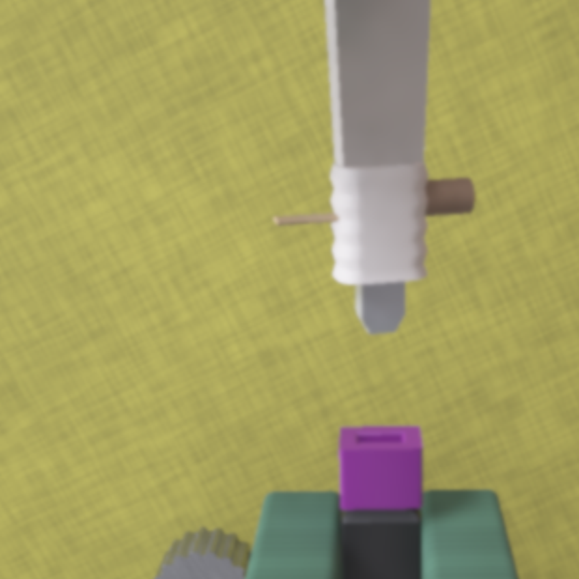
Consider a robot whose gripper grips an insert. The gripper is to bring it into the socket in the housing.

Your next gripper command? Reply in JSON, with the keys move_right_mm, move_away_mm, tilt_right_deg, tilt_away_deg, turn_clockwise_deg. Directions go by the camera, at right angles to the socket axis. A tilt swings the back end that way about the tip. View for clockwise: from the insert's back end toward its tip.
{"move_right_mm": -0.1, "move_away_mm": 0.0, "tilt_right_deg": 0, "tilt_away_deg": 0, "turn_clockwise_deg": 14}

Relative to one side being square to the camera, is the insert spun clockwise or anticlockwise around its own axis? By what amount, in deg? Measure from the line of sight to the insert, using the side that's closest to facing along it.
anticlockwise, 15°

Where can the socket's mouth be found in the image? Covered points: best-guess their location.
[380, 437]

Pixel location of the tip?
[380, 331]

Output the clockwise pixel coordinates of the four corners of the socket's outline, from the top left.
[357, 433], [402, 432], [403, 441], [358, 442]

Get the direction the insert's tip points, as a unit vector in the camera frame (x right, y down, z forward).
[0.01, 0.90, 0.43]

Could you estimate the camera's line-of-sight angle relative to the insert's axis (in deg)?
73°

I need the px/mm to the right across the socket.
9.4

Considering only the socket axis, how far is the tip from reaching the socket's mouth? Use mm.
11.6 mm

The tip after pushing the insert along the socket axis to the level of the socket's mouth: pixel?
[381, 437]

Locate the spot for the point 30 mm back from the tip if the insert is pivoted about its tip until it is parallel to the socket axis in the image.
[377, 10]

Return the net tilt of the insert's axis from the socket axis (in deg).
0°
